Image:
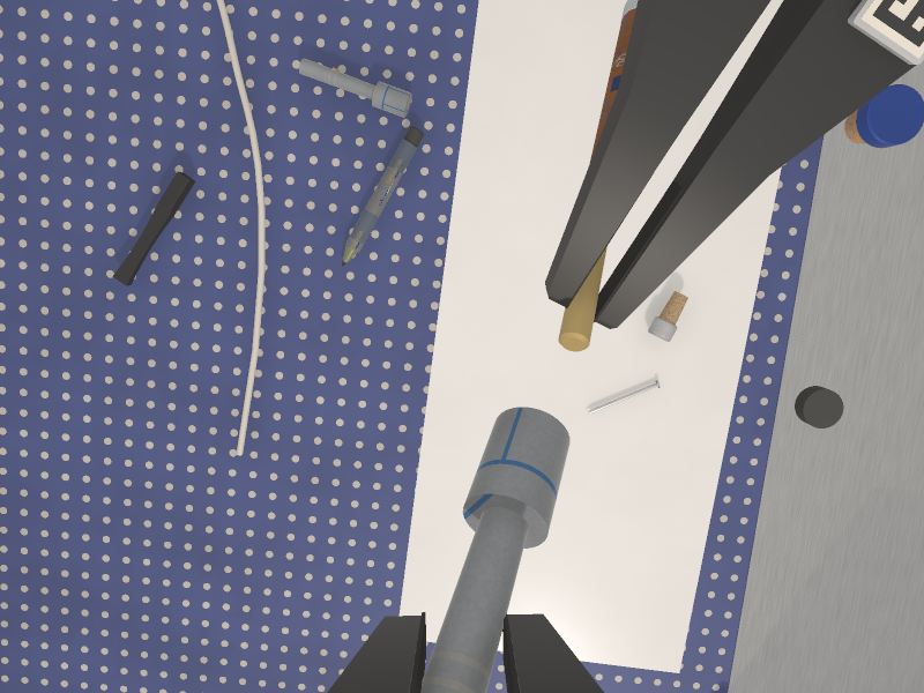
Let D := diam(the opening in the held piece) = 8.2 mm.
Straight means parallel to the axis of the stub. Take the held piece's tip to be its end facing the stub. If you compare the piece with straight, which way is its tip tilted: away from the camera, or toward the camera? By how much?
Away from the camera, 15 degrees
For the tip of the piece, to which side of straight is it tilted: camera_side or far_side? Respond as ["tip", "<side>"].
["tip", "far_side"]
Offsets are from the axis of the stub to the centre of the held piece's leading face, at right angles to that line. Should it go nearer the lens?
No
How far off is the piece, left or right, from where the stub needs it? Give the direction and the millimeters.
5 mm left
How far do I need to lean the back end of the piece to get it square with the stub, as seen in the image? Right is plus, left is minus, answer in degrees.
3°
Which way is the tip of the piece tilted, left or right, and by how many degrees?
Right, 3 degrees
